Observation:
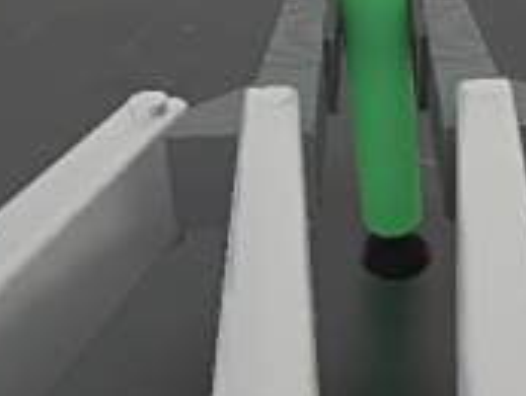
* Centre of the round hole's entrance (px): (395, 254)
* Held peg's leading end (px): (392, 214)
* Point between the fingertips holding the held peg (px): (373, 1)
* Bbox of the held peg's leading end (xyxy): [363, 193, 421, 236]
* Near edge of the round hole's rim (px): (395, 276)
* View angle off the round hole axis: 49°
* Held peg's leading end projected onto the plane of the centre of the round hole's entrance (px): (392, 226)
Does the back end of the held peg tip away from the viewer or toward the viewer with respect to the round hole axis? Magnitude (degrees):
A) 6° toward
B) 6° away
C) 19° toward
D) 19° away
A
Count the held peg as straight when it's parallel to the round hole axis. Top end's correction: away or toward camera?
away
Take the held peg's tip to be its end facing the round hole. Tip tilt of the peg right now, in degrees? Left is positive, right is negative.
-3°
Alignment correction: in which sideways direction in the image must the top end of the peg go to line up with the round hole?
Right
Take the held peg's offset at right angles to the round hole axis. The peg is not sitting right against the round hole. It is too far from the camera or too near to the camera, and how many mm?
Too far from the camera, by 8.4 mm.
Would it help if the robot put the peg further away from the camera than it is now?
No
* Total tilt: 7°
